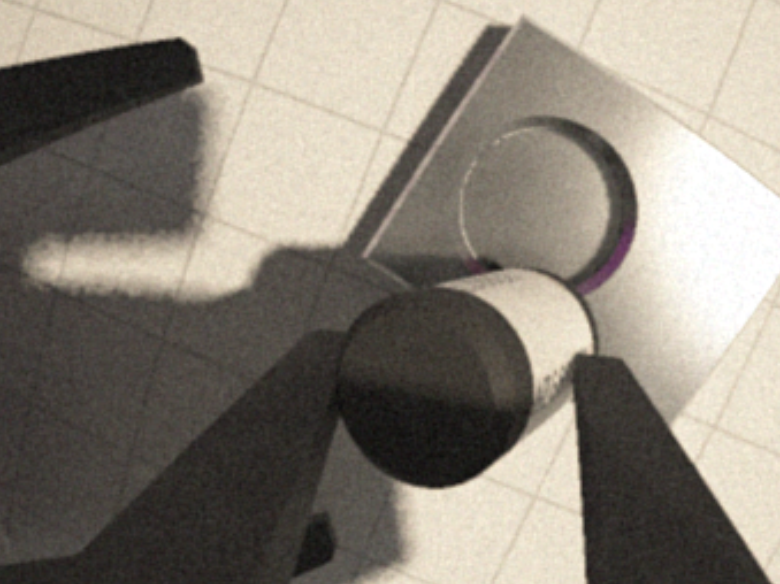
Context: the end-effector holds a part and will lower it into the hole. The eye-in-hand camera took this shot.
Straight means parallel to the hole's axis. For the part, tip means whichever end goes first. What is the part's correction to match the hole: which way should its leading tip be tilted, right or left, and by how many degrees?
Left, 22 degrees
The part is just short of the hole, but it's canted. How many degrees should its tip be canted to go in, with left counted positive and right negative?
+22°
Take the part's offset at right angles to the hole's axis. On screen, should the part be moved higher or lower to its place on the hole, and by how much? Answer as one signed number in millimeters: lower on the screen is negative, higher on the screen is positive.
+21.9 mm
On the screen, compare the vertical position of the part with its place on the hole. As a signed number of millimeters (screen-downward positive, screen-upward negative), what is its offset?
+21.9 mm
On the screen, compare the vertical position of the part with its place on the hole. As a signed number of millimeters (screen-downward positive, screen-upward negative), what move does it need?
-21.9 mm
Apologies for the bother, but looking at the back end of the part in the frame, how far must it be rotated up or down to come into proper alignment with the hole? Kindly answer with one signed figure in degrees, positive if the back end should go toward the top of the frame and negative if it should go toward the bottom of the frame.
-2°
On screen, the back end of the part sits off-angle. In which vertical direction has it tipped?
Up
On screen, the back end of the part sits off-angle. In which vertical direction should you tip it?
Down
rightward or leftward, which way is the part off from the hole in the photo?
leftward
